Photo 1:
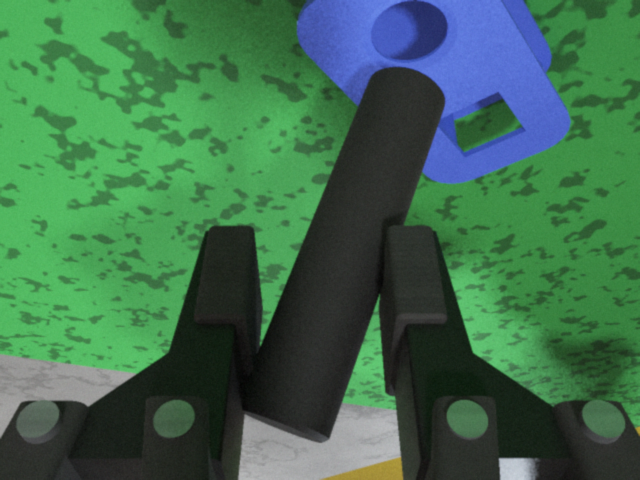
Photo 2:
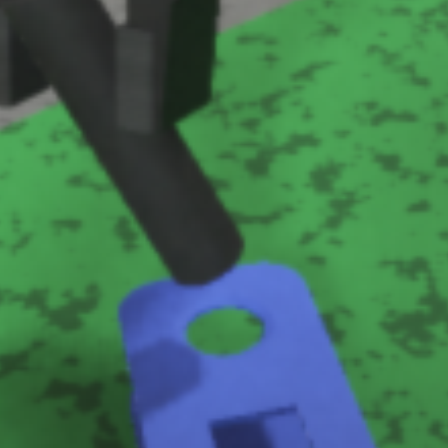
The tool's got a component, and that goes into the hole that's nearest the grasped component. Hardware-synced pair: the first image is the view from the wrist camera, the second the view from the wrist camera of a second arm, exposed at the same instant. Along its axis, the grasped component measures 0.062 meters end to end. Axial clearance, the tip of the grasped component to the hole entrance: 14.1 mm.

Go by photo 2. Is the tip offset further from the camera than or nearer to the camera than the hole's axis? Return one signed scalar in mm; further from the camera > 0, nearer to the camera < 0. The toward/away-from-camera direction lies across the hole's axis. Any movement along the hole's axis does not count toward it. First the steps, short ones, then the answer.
Photo 2: tip at (210, 261), hole at (224, 325)
Photo 1: tip at (407, 91), hole at (409, 35)
Let g be the gap along the axis, d the offset away from photo 2's camera, and s the offset to the right in photo 2
s ≈ -1.5 mm
In photo 2 it looks 11.2 mm out along the axis: 0.79 g + 0.61 d = 11.2
In photo 1 it looks 9.3 mm out along the axis: 0.64 g - 0.73 d - 0.23 s = 9.3
Solving: g = 14.1 mm, d = 0.1 mm
Answer: 0.1

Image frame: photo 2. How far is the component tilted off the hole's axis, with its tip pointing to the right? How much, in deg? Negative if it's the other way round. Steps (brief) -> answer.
Tip at (210, 261)
50 mm back along its center line: (70, 35)
If it were straight, that would be at (187, 5)
The difference has a component of 119.3 px to the left
At about 6.17 px/mm, that's 119.3 / 6.17 = 19.3 mm
Its back end leans asin(19.3 / 50) = 23° that way, so its tip points to the right
Answer: 23

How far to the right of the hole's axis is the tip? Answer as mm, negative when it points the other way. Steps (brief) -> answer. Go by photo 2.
Tip at (210, 261), hole at (224, 325)
Gap along the axis ≈ 14.1 mm
Pushed straight in, it lands at (216, 326)
Its miss has a component of 8.3 px to the left
Scale that way ≈ 5.53 px/mm
Offset = 8.3 / 5.53 = 1.5 mm
Answer: -1.5
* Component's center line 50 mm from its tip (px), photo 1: (309, 350)
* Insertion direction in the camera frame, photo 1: [0.00, -0.84, 0.54]
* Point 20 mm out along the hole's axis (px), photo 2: (216, 233)
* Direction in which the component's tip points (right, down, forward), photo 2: [0.45, 0.81, 0.38]
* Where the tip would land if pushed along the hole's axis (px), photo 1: (402, 38)

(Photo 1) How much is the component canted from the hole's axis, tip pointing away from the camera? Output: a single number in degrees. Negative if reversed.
-6
